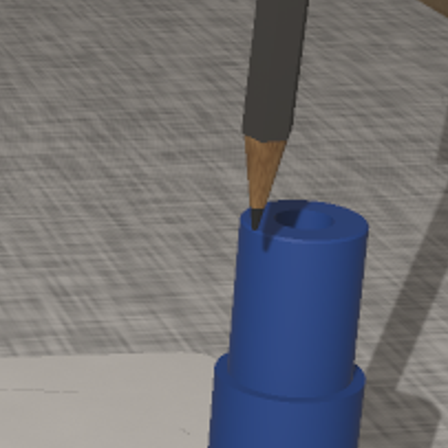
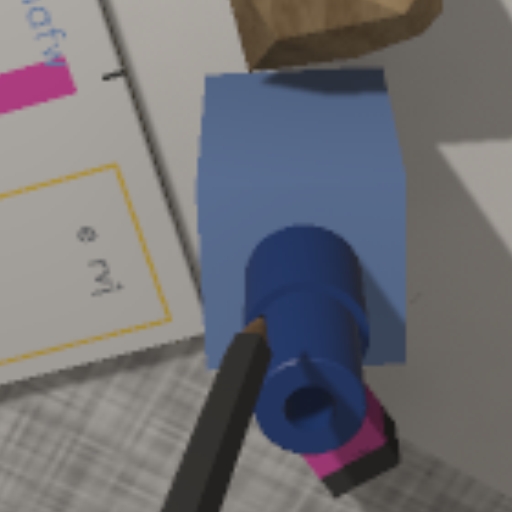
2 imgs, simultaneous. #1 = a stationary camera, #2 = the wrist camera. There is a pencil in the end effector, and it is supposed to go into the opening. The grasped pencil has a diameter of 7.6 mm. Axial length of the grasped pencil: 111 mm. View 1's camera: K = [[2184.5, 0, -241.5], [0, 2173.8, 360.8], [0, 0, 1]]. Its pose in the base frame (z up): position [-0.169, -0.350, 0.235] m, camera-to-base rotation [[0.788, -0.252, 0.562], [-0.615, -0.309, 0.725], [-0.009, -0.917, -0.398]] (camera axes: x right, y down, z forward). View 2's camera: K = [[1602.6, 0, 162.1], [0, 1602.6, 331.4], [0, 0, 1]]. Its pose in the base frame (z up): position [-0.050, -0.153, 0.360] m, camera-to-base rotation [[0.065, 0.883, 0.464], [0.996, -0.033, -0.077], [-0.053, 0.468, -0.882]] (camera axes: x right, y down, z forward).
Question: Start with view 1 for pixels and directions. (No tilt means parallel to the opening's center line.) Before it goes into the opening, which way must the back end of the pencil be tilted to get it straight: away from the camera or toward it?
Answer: The back end must be tilted 10° away from the camera.
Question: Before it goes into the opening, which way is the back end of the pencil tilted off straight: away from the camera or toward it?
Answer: The back end is tilted 10° toward the camera.
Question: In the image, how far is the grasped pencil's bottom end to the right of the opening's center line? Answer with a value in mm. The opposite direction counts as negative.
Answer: -7
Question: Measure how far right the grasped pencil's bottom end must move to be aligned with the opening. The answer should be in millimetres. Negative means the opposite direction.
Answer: 7
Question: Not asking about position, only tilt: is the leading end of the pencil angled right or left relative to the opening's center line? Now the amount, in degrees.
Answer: 2° left
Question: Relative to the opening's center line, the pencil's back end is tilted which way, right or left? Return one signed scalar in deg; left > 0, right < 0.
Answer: -2
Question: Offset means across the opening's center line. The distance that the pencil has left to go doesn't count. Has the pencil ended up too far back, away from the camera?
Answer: No
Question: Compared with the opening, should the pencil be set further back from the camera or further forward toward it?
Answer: Further back
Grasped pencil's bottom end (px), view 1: (254, 229)
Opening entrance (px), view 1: (304, 219)
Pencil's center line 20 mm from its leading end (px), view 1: (269, 106)
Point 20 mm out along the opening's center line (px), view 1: (316, 95)
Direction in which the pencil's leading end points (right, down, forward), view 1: [0.02, 0.84, 0.55]
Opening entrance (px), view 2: (310, 408)
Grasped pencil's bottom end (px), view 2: (262, 315)
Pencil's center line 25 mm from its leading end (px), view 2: (240, 375)
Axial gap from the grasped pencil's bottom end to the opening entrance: 5 mm
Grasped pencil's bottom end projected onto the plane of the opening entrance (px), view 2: (262, 300)
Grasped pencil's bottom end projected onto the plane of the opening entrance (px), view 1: (251, 263)
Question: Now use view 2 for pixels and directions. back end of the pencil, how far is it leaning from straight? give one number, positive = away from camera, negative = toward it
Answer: -7°
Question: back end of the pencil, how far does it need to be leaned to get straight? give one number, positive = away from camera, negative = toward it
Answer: +7°
